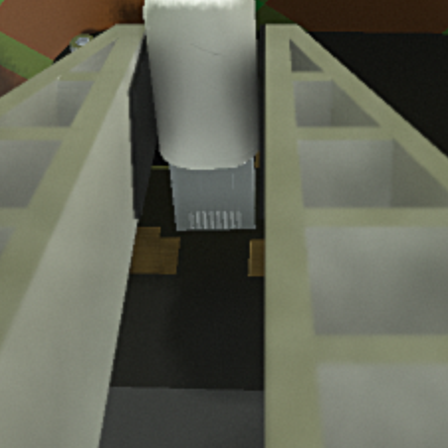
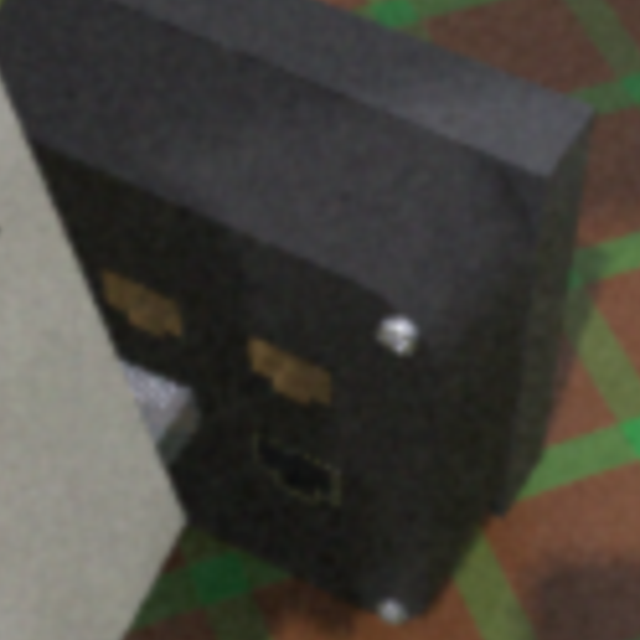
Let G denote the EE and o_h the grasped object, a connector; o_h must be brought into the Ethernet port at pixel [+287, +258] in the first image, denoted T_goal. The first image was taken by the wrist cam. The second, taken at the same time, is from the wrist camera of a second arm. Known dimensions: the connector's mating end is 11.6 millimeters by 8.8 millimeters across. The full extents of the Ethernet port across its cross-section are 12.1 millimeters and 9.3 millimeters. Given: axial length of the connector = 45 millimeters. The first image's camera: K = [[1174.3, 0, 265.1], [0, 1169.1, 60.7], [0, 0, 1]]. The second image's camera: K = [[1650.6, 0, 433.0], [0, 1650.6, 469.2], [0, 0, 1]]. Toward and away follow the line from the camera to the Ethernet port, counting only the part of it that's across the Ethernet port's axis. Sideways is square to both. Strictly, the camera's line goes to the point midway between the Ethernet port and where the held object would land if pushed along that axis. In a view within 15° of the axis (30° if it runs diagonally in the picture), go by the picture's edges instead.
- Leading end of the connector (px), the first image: [216, 215]
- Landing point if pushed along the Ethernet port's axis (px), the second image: [207, 328]
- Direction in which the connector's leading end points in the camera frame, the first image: [0.04, 0.80, 0.60]
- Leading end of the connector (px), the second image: [159, 387]
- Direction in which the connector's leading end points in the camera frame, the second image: [0.46, -0.78, 0.43]
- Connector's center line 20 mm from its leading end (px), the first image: [208, 112]

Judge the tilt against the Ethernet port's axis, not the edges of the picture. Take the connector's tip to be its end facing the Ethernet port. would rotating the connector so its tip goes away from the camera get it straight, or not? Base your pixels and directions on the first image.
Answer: yes

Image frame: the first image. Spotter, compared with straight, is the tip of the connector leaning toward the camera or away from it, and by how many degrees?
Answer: Toward the camera, 6°
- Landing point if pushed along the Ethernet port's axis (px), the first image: [220, 261]
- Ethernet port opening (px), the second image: [141, 303]
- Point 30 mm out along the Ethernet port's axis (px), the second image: [6, 461]
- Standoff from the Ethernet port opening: 11.3 mm

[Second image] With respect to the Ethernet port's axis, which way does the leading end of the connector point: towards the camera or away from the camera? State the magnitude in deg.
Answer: 5° towards

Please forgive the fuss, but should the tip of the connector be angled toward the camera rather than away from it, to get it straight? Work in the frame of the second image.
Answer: No
